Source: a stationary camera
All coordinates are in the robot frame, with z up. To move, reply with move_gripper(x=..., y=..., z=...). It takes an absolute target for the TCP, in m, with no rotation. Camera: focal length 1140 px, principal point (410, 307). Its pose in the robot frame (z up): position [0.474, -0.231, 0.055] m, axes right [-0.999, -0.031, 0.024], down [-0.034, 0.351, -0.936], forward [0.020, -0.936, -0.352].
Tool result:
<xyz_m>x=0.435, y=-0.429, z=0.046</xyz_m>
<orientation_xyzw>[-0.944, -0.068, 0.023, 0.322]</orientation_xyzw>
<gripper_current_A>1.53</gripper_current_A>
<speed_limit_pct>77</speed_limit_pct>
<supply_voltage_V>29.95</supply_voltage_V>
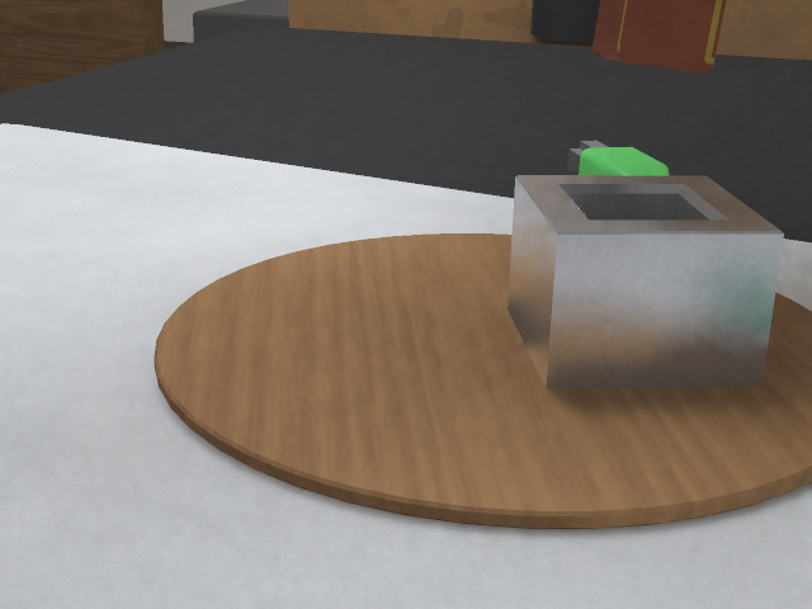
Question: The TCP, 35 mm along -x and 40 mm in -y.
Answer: move_gripper(x=0.400, y=-0.469, z=0.046)
